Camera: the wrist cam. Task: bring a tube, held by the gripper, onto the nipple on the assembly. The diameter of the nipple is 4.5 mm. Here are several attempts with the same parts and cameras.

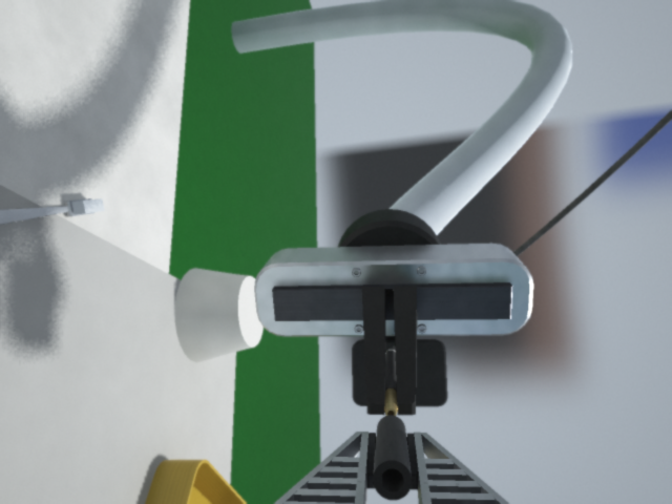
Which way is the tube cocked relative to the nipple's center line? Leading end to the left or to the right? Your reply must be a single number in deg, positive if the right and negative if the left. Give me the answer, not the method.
-0.3
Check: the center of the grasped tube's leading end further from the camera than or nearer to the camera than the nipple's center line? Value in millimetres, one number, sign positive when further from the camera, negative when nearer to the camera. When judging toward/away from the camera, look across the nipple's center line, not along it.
0
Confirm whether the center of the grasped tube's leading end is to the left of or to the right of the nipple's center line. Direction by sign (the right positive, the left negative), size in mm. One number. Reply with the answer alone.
0

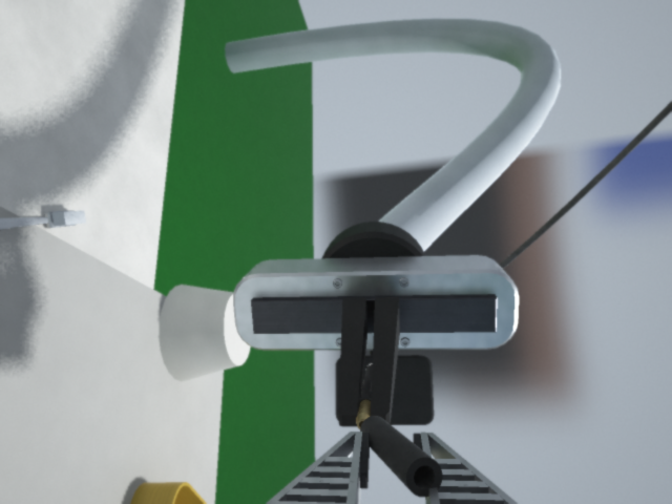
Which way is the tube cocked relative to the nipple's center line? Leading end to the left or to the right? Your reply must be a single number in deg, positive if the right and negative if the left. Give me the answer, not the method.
-17.7
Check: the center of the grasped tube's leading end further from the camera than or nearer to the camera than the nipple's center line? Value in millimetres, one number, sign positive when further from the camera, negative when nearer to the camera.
-1
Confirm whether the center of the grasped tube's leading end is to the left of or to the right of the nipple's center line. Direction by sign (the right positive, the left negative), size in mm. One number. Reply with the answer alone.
4
